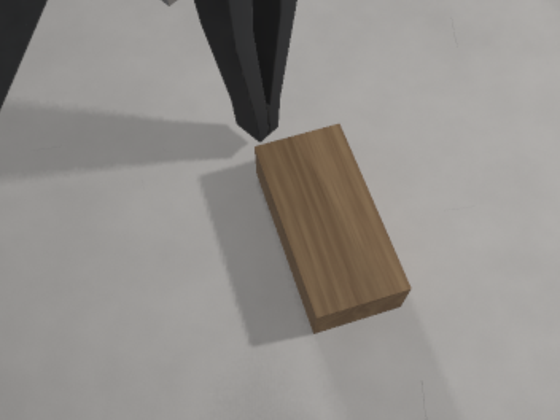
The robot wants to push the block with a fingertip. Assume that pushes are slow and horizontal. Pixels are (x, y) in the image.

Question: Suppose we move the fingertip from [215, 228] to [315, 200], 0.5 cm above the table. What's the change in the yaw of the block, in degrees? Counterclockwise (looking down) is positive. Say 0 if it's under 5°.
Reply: -33

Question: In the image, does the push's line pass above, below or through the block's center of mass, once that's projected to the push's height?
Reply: Above it

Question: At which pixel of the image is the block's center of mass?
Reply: [326, 226]

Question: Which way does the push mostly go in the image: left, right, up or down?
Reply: right
